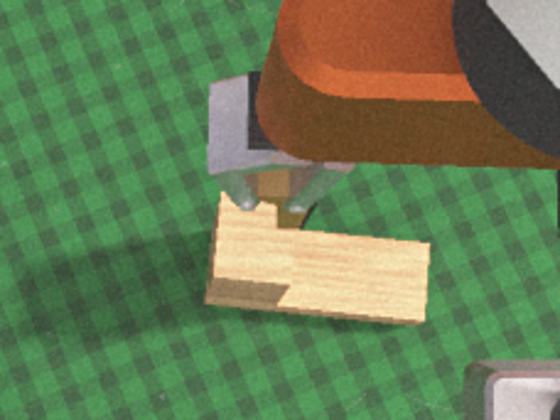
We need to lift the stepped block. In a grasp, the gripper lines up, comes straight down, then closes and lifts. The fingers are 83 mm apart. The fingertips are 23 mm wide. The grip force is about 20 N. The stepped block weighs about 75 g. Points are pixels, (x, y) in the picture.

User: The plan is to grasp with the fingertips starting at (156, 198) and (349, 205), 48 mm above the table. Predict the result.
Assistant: It's held firmly, and lifts cleanly.
